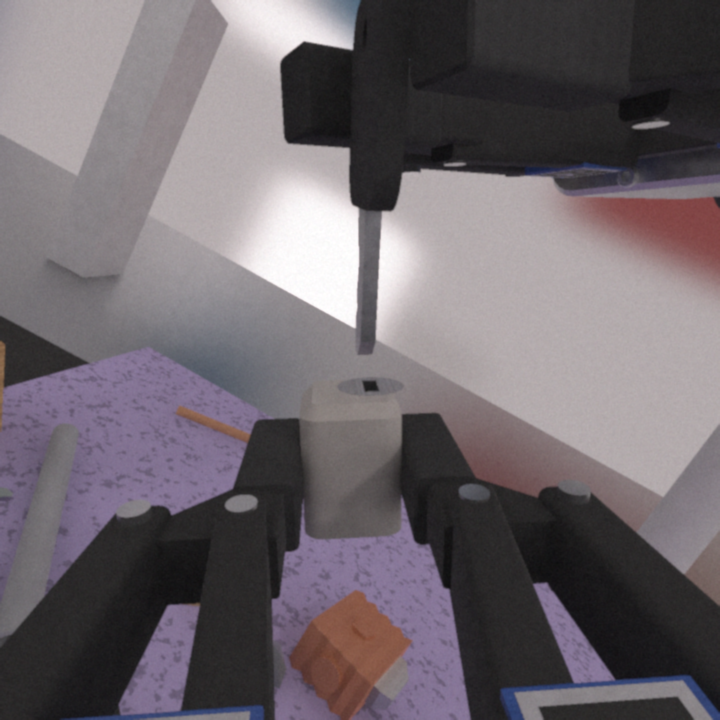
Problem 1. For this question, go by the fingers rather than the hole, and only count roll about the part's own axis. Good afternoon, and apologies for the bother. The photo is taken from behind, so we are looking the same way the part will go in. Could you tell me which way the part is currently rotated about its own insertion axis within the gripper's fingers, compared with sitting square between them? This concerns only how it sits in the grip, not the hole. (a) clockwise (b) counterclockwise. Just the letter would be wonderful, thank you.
a

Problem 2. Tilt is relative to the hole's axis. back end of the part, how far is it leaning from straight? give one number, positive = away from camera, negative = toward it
-6°

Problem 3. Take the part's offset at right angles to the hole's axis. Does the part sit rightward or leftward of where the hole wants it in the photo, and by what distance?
Leftward, 1.1 mm

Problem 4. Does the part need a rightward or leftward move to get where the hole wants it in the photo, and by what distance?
Rightward, 1.1 mm

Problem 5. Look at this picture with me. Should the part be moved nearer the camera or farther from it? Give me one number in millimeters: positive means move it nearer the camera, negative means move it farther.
-20.5 mm

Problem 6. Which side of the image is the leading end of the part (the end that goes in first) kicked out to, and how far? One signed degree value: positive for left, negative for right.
3°

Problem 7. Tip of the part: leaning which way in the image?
Left

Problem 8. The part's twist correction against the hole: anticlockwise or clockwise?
The twist correction is clockwise.

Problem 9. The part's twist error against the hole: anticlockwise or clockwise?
The twist error is anticlockwise.

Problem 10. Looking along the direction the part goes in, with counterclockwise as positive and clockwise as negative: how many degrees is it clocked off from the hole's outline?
4°
